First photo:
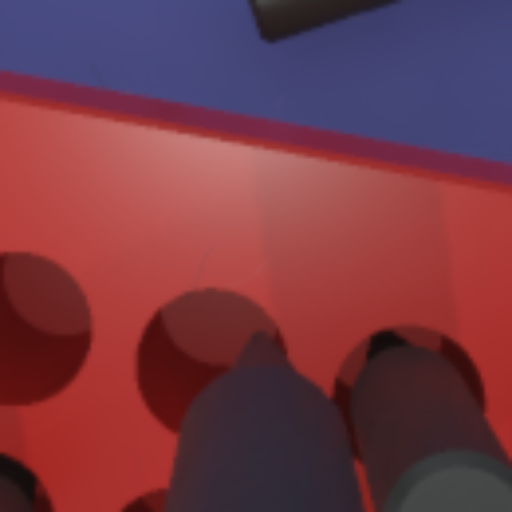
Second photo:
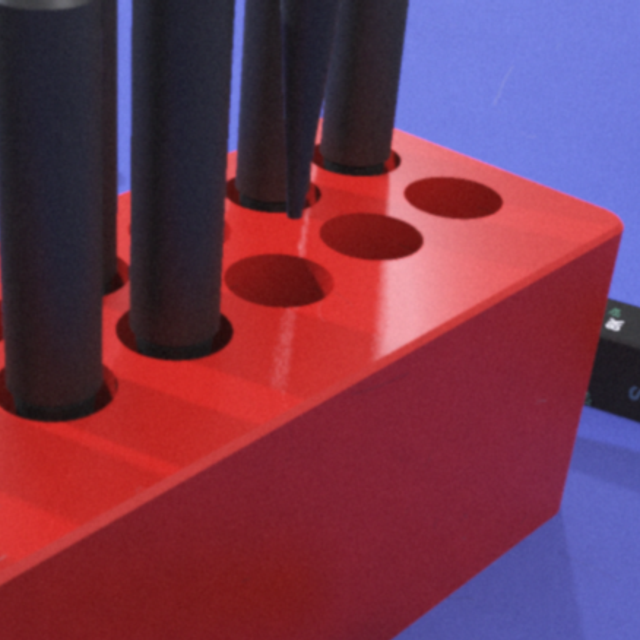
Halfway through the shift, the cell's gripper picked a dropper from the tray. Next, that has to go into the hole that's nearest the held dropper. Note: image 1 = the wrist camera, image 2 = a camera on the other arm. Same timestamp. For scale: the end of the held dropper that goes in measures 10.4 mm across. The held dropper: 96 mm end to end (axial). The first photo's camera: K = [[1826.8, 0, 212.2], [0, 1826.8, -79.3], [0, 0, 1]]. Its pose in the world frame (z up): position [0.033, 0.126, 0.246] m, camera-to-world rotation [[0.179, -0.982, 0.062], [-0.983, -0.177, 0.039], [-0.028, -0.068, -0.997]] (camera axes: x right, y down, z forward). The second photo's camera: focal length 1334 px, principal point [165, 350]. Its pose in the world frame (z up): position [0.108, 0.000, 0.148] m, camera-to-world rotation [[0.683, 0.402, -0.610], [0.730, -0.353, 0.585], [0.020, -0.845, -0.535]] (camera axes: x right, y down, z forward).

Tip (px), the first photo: [261, 341]
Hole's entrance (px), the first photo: [211, 365]
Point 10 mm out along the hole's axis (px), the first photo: [208, 383]
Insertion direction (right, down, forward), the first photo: [0.03, 0.07, 1.00]
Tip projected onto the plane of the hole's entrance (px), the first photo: [261, 320]
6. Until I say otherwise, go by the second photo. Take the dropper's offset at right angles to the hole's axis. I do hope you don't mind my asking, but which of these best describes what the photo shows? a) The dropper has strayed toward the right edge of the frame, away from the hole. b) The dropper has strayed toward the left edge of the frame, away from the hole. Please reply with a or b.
a
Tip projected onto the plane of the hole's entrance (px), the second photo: [287, 304]
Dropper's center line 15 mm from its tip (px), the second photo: [302, 109]
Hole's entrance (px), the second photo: [279, 279]
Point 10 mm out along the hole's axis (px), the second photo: [283, 216]
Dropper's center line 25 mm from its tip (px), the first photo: [262, 391]
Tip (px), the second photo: [294, 216]
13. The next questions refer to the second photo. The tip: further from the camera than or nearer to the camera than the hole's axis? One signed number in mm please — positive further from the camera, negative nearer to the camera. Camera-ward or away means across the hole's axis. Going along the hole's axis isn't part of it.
-6.7
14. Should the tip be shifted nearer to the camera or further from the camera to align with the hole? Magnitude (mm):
6.7 mm further
